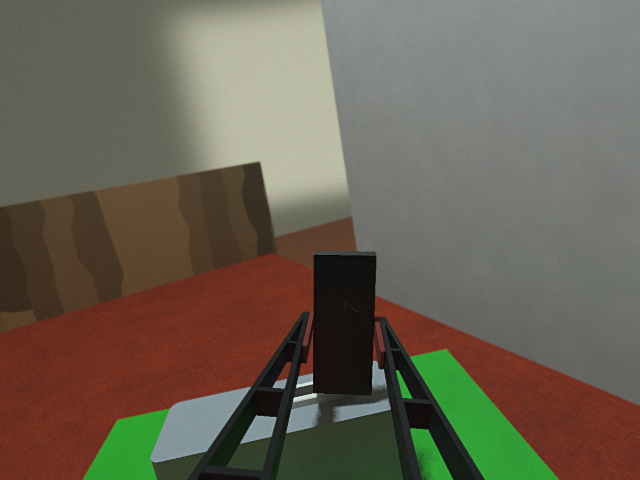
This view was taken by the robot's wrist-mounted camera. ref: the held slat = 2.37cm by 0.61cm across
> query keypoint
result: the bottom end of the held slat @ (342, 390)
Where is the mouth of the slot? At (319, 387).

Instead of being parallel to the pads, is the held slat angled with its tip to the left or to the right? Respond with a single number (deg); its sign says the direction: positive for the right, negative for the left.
2

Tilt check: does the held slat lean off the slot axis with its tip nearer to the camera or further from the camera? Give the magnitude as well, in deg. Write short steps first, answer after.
Tip at (342, 390)
50 mm back along its center line: (344, 273)
If it were straight, that would be at (323, 276)
The difference has a component of 0.3 px further from the camera
At about 0.86 px/mm, that's 0.3 / 0.86 = 0.3 mm
Its top leans asin(0.3 / 50) = 0° that way
Final answer: 0 degrees

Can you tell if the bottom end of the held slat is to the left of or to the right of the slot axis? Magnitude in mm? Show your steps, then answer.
Tip at (342, 390), slot at (319, 387)
Gap along the axis ≈ 2.2 mm
Pushed straight in, it lands at (343, 394)
Its miss has a component of 22.1 px to the right
Scale that way ≈ 2.37 px/mm
Offset = 22.1 / 2.37 = 9.3 mm
Final answer: Right, 9.3 mm

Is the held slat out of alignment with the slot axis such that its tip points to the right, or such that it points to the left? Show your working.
Tip at (342, 390)
50 mm back along its center line: (344, 273)
If it were straight, that would be at (323, 276)
The difference has a component of 21.8 px to the right
At about 2.59 px/mm, that's 21.8 / 2.59 = 8.4 mm
Its top leans asin(8.4 / 50) = 10° that way, so its tip points to the left
Final answer: Left

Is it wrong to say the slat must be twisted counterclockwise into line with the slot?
No

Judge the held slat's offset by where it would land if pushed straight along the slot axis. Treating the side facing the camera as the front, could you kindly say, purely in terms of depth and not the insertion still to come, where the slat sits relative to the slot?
In front of it

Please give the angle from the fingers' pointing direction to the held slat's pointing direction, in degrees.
89 degrees

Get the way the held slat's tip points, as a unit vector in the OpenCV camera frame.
[-0.01, 0.98, 0.20]
